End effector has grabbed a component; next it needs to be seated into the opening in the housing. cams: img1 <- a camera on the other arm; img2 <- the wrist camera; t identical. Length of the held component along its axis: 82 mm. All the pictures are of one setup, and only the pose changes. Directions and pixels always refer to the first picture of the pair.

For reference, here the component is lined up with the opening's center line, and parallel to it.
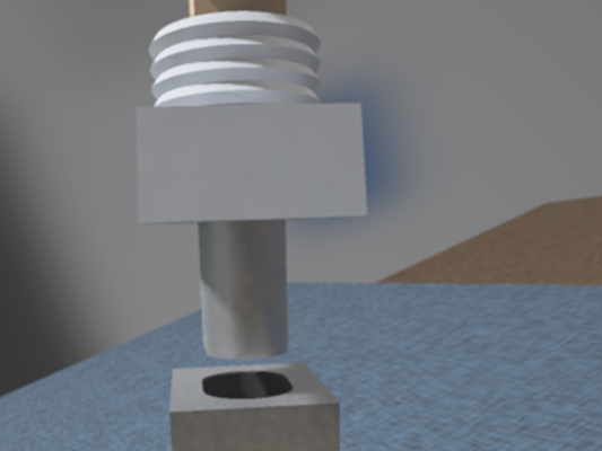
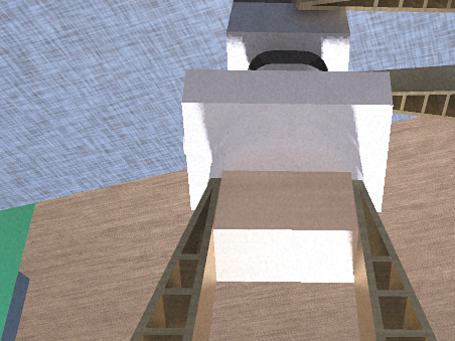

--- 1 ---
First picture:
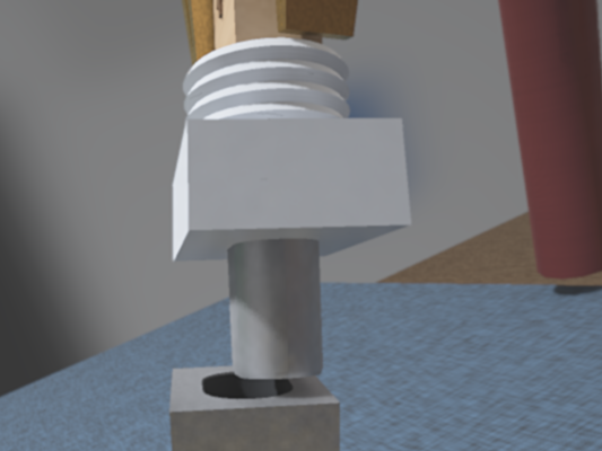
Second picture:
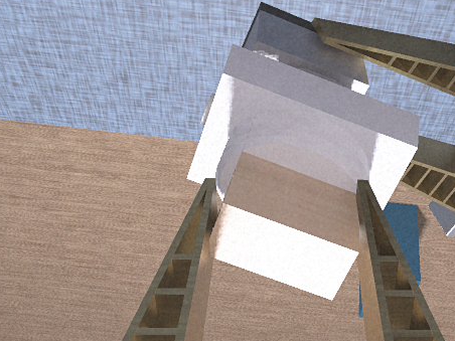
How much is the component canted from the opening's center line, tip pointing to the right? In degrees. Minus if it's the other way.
1
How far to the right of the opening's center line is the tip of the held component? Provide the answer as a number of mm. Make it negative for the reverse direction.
6.5
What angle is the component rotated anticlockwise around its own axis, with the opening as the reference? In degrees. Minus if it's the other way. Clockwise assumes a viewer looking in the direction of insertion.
4

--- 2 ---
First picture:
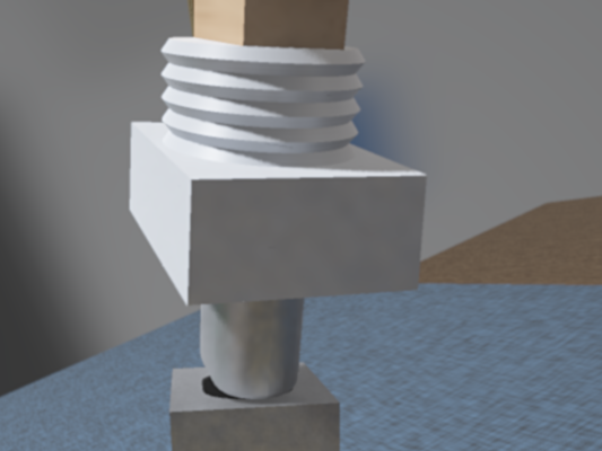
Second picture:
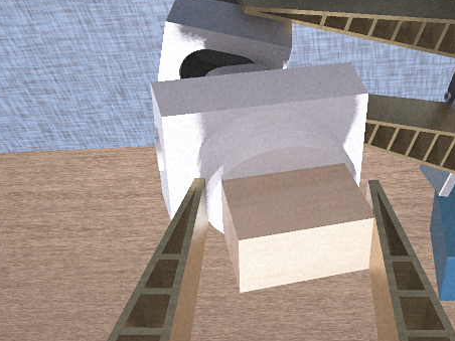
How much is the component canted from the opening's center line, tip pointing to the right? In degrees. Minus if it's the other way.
-4
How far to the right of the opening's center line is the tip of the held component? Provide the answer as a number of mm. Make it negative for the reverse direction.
0.4
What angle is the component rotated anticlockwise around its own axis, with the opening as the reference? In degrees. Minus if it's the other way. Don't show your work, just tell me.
11

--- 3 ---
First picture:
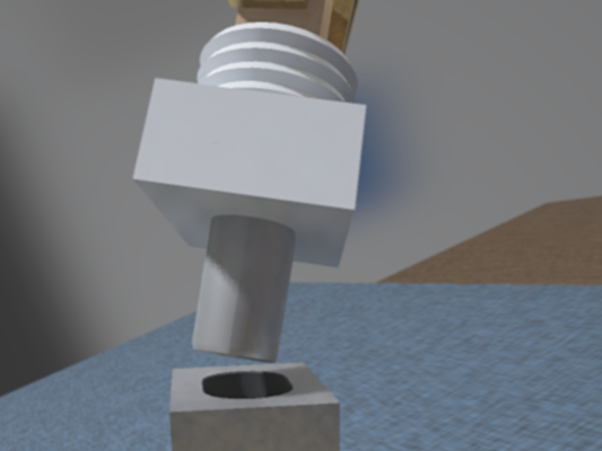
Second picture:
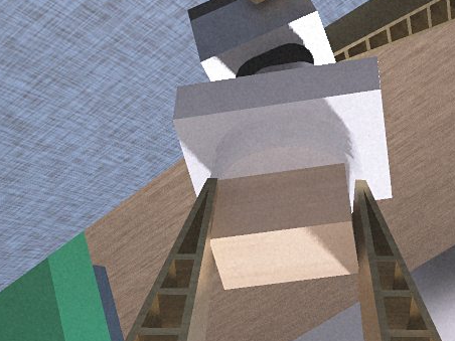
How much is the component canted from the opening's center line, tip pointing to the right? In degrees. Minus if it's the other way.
-11
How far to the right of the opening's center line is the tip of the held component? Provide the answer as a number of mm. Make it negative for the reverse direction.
-2.1
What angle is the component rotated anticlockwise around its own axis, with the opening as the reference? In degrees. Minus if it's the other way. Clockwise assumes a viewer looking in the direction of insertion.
-11

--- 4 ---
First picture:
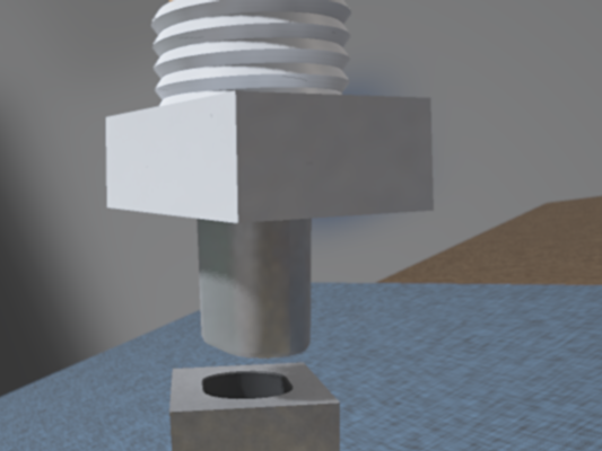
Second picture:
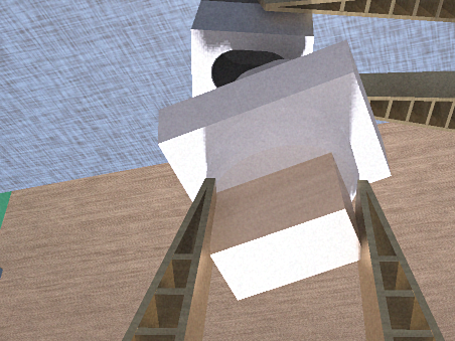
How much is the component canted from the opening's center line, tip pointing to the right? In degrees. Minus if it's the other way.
-1
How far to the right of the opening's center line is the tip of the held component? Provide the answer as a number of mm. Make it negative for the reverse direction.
2.1
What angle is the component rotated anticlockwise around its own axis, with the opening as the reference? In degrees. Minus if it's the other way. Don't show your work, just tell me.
24

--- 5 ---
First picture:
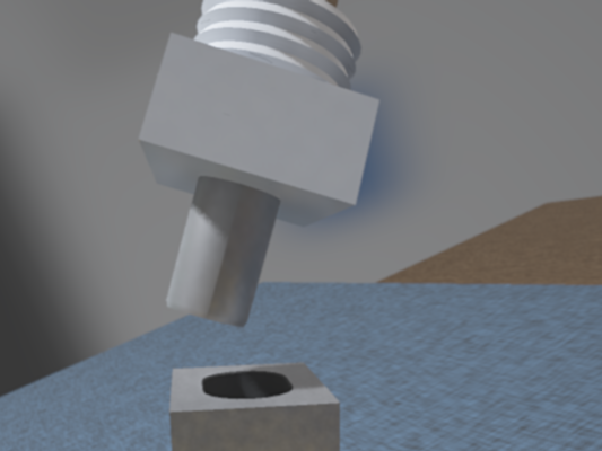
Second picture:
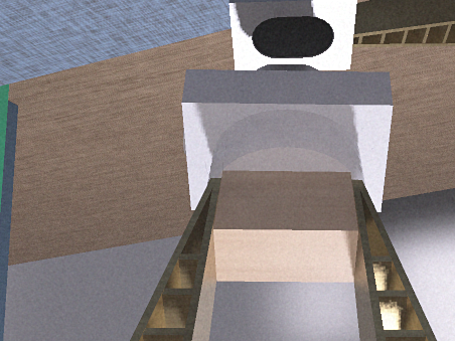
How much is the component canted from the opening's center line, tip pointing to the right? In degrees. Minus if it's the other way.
-18
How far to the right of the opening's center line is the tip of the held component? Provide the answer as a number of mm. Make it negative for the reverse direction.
-8.1
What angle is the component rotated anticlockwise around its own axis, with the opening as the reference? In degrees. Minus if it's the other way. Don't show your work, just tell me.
-1
